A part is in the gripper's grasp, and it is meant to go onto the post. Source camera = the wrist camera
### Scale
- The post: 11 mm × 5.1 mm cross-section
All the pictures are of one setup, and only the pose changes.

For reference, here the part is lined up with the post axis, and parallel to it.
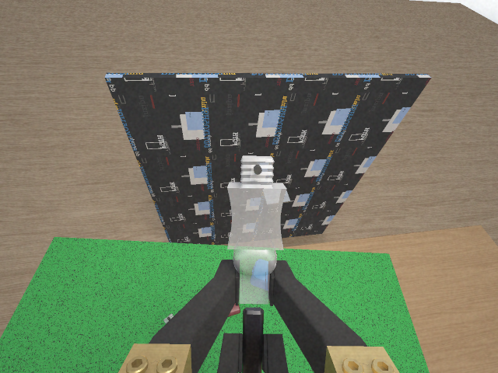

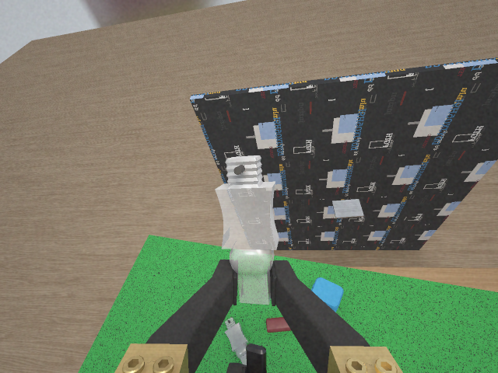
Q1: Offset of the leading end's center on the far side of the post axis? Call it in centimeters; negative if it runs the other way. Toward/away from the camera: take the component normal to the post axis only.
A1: 0.20

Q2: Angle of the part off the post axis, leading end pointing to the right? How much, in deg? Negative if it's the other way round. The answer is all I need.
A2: 3

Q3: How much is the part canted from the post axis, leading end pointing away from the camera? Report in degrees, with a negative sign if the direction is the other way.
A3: 0

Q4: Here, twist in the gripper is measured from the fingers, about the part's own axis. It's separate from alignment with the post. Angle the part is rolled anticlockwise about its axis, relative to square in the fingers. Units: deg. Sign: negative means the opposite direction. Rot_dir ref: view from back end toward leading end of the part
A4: -13

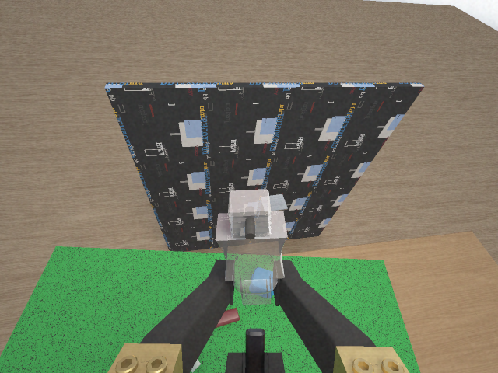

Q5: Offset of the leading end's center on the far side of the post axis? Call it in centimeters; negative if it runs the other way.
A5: -0.19

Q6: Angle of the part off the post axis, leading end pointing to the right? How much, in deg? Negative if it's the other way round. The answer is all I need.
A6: 3

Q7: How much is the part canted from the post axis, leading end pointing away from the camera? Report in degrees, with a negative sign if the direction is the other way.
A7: 30

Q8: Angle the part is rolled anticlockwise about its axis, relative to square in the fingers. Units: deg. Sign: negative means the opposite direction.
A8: 1

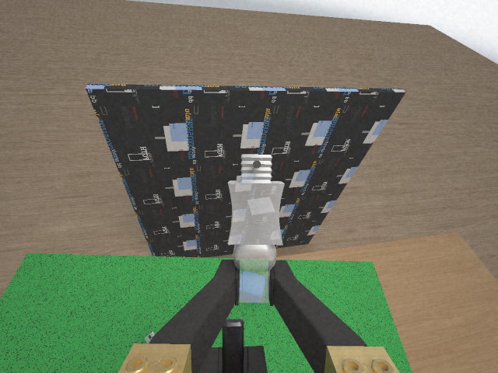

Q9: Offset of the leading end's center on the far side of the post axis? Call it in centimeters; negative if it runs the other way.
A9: 0.32

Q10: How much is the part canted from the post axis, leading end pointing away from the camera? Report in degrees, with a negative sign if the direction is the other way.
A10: -3

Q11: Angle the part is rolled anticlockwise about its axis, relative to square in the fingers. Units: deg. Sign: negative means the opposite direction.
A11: 0

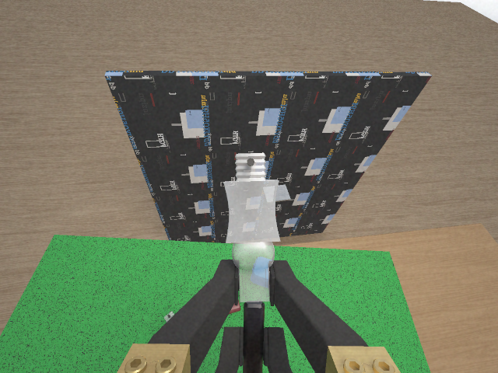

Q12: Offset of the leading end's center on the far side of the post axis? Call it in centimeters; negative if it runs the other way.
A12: -0.17

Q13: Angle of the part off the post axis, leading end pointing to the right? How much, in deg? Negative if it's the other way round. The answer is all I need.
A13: 3

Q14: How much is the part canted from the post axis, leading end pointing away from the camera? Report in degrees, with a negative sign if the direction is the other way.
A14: -9

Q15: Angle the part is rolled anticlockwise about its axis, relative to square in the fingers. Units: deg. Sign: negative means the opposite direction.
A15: 0
